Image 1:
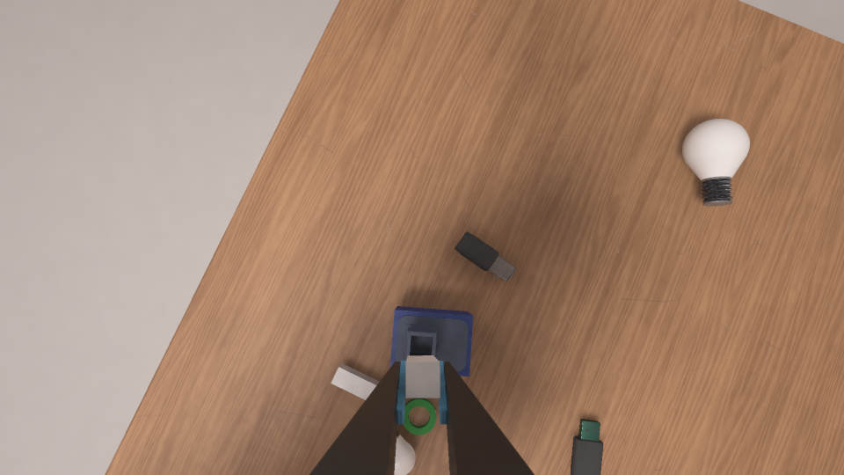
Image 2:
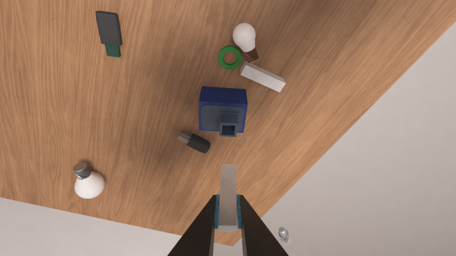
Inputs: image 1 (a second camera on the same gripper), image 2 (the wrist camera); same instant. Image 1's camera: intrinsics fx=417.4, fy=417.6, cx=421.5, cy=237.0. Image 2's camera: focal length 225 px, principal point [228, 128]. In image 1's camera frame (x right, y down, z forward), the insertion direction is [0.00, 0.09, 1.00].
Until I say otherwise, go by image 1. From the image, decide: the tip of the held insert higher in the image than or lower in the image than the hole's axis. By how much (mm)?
1.2 mm lower
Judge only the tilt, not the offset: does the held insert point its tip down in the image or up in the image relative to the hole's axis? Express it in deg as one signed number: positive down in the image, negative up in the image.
+8
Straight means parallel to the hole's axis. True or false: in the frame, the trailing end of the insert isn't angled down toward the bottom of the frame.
True
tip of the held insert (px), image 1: [420, 368]
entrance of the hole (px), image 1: [421, 347]
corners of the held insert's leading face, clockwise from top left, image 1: [407, 355], [433, 355], [433, 382], [407, 382]
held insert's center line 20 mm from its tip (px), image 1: [421, 372]
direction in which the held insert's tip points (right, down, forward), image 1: [-0.02, 0.23, 0.97]
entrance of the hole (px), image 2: [228, 130]
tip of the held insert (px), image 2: [228, 168]
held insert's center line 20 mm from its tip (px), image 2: [228, 191]
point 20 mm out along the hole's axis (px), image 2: [228, 144]
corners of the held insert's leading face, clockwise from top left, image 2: [221, 164], [236, 164], [235, 172], [221, 172]
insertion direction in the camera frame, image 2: [0.00, -0.61, 0.79]
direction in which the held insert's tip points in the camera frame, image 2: [0.02, -0.71, 0.70]
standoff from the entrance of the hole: 50.1 mm
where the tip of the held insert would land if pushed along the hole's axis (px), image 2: [228, 129]
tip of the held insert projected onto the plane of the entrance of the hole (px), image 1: [420, 349]
